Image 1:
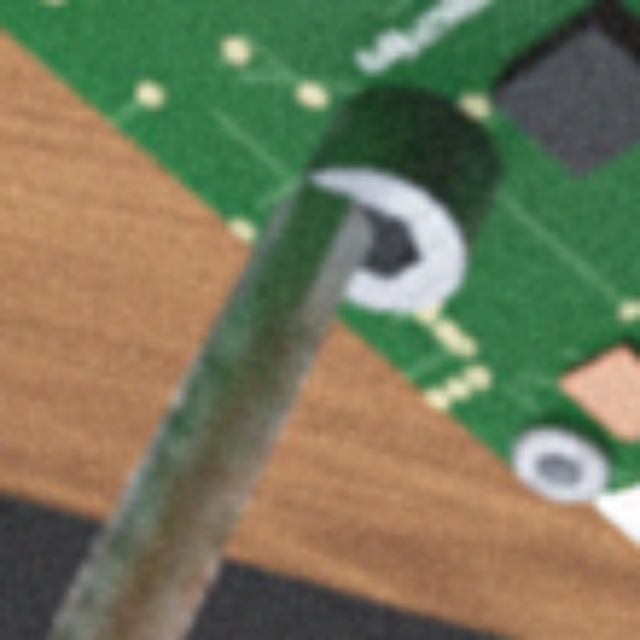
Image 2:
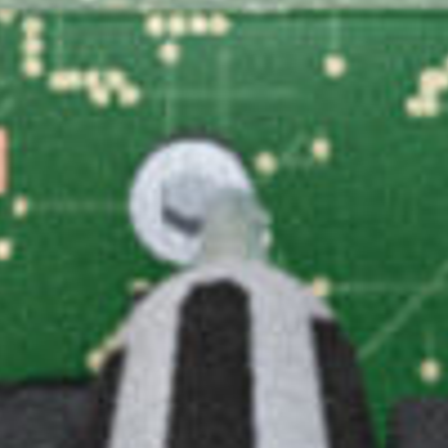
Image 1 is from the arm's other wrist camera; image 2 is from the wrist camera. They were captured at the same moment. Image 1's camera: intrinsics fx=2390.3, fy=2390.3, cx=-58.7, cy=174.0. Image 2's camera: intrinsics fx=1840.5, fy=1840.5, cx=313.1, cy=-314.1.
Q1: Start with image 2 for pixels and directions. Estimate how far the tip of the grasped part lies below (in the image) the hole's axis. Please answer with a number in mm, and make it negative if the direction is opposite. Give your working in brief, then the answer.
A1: Tip at [231, 216], hole at [191, 202]
Gap along the axis ≈ 1.6 mm
Pushed straight in, it lands at [231, 212]
Its miss has a component of 9.6 px toward the bottom of the picture
Scale that way ≈ 11.42 px/mm
Offset = 9.6 / 11.42 = 0.8 mm
Answer: 0.8

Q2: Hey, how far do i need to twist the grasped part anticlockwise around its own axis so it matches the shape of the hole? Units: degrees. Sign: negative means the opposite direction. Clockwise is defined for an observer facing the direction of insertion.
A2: 0

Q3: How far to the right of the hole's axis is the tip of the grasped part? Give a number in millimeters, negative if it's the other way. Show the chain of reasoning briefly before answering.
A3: Tip at [231, 216], hole at [191, 202]
Gap along the axis ≈ 1.6 mm
Pushed straight in, it lands at [231, 212]
Its miss has a component of 40.1 px to the right
Scale that way ≈ 11.28 px/mm
Offset = 40.1 / 11.28 = 3.6 mm
Answer: 3.6

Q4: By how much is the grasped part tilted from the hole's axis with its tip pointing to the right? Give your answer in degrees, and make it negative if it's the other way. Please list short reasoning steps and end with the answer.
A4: Tip at [231, 216]
50 mm back along its center line: [231, 407]
If it were straight, that would be at [231, 407]
The difference has a component of 0.0 px to the left
At about 16.46 px/mm, that's 0.0 / 16.46 = 0.0 mm
Its rear end leans asin(0.0 / 50) = 0° that way
Answer: 0
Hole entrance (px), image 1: [372, 241]
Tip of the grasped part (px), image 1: [327, 214]
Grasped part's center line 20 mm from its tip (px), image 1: [200, 467]
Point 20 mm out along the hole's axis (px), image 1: [252, 493]
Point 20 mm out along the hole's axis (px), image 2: [185, 260]
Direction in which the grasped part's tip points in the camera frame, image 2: [-0.04, 0.05, 1.00]
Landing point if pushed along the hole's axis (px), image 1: [336, 196]
